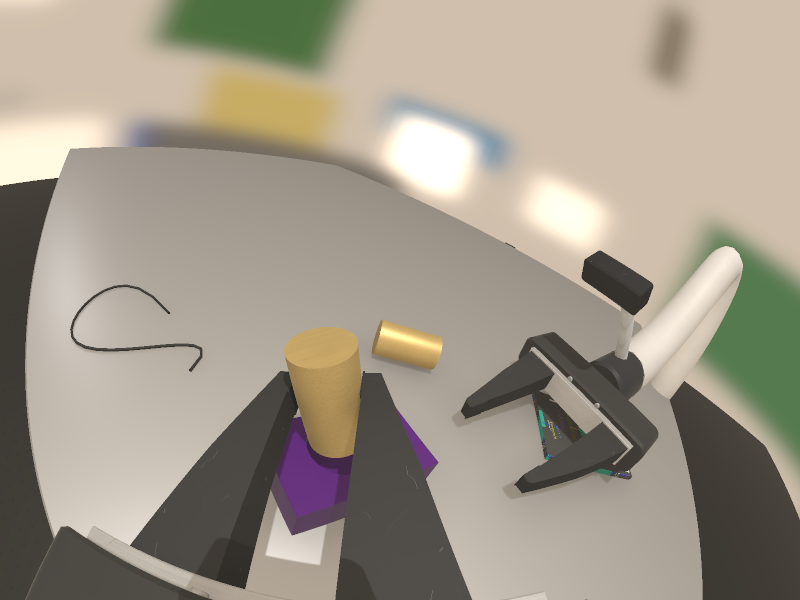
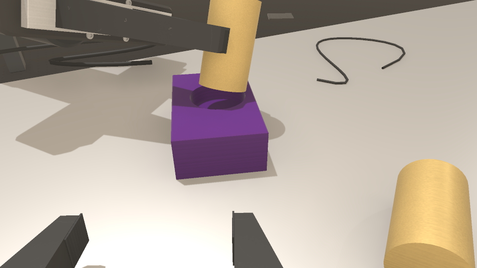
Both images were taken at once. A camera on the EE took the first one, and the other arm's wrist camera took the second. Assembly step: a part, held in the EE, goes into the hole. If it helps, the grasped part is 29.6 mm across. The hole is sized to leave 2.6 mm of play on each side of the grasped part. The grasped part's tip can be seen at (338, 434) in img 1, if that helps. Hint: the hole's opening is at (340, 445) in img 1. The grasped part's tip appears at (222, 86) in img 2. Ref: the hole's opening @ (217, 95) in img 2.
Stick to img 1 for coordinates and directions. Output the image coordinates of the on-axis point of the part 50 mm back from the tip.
(321, 350)

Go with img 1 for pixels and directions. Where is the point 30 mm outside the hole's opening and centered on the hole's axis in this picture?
(355, 406)

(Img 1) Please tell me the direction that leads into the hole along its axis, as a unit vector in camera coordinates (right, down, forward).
[-0.33, 0.84, 0.42]

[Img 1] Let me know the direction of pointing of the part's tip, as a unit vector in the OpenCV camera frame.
[0.01, 0.90, 0.43]

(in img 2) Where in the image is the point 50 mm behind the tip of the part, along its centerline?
(235, 2)

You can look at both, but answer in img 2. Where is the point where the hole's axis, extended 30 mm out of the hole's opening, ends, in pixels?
(215, 49)

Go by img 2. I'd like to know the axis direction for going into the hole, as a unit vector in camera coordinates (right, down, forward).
[0.01, 0.83, 0.56]

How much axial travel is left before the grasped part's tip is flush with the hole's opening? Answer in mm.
5 mm

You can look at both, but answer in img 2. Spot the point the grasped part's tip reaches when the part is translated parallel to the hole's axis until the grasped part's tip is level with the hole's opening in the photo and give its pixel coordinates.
(222, 94)

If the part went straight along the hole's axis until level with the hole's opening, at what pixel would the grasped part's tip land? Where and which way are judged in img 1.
(335, 440)

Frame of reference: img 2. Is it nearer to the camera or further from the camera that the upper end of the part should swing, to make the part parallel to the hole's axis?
Nearer

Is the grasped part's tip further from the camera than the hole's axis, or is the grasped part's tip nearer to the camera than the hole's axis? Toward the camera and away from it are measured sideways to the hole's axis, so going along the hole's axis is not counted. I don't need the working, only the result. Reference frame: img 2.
Further

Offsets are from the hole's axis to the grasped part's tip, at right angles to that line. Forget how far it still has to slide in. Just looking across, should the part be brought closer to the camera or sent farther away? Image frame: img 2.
closer

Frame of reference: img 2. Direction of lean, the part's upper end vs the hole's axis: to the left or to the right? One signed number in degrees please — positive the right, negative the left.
11

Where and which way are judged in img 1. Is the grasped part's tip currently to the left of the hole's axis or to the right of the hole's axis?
Left

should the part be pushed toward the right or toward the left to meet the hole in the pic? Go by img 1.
toward the right
